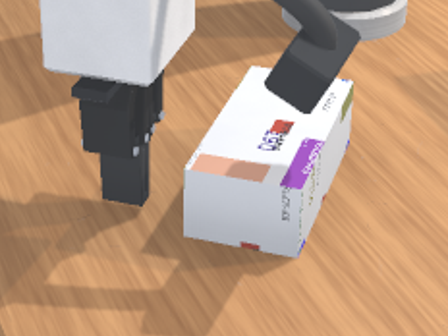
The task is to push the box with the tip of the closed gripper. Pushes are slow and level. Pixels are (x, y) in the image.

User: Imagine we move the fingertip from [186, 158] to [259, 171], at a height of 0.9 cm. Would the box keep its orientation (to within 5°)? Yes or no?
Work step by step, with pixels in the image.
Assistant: In the image, it goes mostly right.
The center of mass is at [272, 154]. Projected to the push's height, it's at [271, 172].
The push's line passes through the center of mass.
Pushing right, through the center of mass, slides it with almost no turn.
Answer: Yes
